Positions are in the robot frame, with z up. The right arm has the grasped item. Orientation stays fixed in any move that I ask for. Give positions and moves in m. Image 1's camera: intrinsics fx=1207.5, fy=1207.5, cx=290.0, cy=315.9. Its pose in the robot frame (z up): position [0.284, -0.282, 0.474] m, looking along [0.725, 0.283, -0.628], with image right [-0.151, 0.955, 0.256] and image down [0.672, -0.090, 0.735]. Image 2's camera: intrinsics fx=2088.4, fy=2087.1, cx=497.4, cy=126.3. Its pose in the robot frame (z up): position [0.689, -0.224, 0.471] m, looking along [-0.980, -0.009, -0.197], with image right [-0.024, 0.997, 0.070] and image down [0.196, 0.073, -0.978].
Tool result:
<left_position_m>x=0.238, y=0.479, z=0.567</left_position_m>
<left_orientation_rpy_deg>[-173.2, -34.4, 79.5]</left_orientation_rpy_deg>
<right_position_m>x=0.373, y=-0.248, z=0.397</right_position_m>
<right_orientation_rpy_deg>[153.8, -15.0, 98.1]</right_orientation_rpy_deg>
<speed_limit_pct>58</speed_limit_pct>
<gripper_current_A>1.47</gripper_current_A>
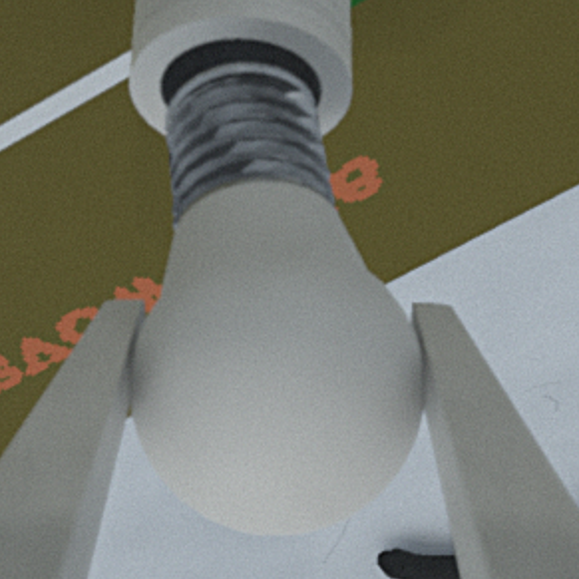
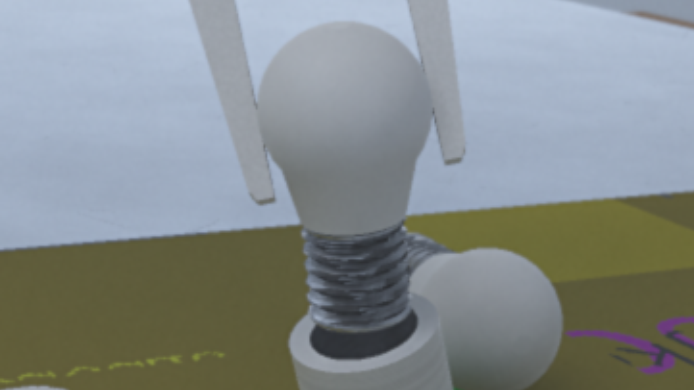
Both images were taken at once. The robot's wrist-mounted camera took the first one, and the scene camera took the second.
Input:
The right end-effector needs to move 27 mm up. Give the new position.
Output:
x=0.373, y=-0.248, z=0.424
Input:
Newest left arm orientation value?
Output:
[-173.2, -34.4, 79.5]
